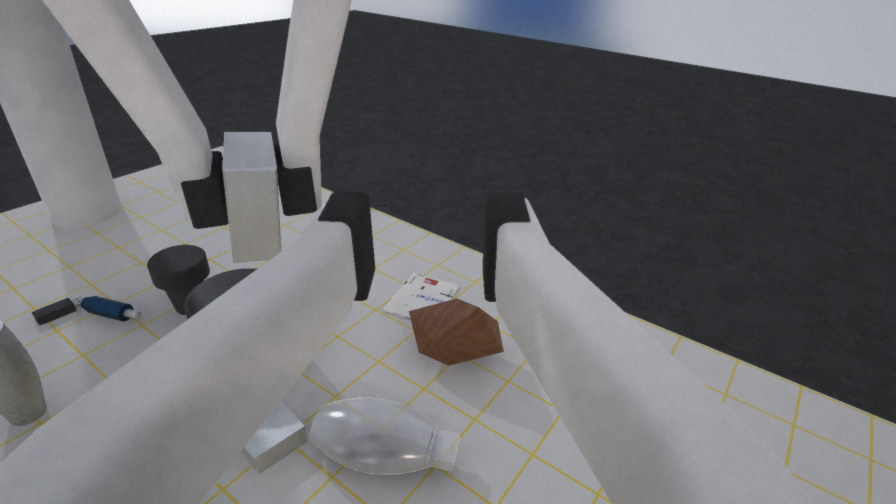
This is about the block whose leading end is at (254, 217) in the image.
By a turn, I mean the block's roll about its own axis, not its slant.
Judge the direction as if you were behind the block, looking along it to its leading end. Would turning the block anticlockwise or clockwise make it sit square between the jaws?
Clockwise
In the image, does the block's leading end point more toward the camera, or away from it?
Toward
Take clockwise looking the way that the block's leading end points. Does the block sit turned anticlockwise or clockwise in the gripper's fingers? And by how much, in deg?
6° anticlockwise
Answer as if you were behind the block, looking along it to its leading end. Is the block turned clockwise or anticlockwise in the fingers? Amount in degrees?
6° anticlockwise
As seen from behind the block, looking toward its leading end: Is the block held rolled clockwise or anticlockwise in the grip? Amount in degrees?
6° anticlockwise
